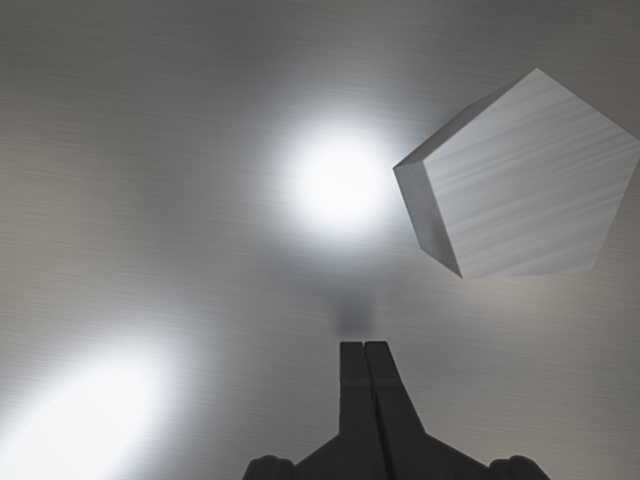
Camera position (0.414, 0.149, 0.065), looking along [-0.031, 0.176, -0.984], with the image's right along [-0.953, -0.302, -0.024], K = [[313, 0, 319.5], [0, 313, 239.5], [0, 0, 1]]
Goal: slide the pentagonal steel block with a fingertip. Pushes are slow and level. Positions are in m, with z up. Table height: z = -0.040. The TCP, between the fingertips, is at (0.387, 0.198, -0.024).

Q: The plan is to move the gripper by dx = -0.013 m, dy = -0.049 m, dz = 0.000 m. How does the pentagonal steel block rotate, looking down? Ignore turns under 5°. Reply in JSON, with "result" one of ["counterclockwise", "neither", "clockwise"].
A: {"result": "neither"}

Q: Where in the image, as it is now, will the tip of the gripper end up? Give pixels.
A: (464, 227)

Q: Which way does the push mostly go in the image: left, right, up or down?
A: up

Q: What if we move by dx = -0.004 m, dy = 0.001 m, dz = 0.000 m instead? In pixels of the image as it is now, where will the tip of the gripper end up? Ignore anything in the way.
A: (374, 371)

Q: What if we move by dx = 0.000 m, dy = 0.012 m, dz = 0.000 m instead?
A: (351, 397)
